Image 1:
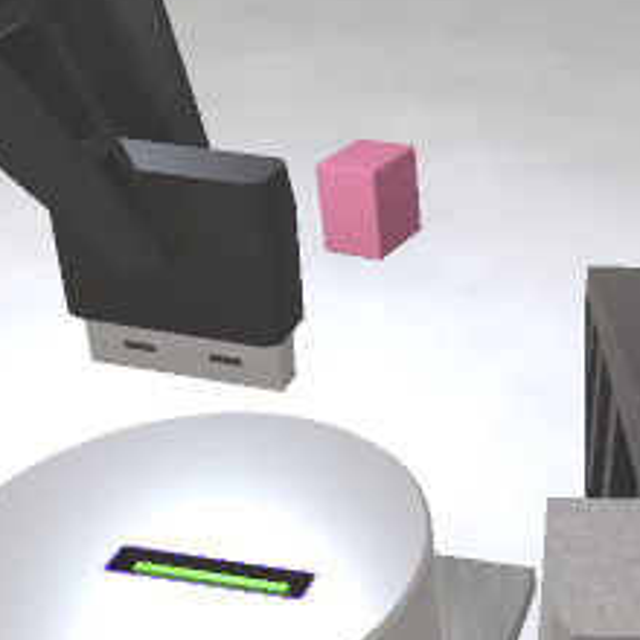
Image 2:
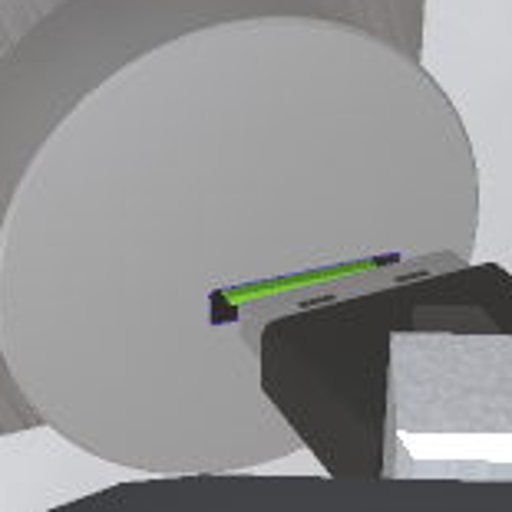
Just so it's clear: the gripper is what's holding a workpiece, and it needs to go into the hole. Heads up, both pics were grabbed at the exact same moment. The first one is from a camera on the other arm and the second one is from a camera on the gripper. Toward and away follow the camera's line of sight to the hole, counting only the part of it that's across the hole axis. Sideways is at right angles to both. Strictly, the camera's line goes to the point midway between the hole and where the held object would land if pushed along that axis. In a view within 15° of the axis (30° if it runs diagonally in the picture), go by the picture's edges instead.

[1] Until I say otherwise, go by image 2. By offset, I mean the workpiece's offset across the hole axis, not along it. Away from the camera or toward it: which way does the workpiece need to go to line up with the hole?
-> away
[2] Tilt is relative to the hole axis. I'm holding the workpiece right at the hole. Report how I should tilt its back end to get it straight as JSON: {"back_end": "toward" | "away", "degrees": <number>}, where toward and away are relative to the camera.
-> {"back_end": "toward", "degrees": 2.1}
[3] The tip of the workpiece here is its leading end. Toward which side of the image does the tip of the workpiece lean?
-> Left
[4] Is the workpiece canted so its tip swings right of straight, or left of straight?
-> Left
